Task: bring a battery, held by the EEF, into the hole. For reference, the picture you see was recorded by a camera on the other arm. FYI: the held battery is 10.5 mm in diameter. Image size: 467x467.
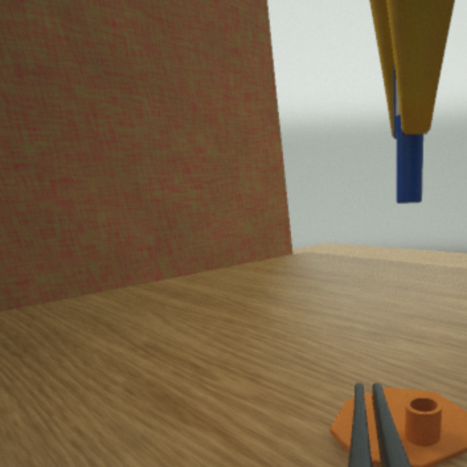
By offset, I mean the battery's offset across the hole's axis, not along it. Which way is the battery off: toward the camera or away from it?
Away from the camera, 27 mm.

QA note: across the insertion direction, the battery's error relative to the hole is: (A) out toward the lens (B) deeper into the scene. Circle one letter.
B

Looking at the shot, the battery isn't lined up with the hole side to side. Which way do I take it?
Right

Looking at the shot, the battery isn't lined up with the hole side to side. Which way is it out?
Left
